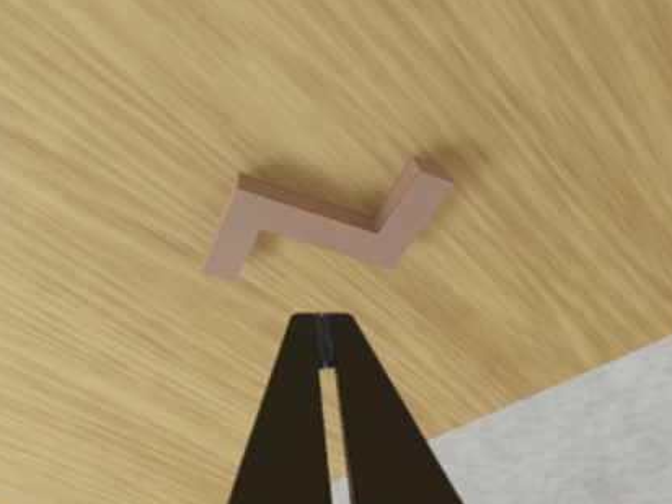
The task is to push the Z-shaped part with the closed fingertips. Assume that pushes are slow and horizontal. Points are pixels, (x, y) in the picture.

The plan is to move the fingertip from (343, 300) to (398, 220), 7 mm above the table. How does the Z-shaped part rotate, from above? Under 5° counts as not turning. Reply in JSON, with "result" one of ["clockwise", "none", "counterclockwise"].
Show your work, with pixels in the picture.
In the picture, it goes mostly up.
The center of mass is at (318, 222).
The push's line passes right of the center of mass.
Pushing up, right of the center of mass, turns it counterclockwise.
Answer: {"result": "counterclockwise"}
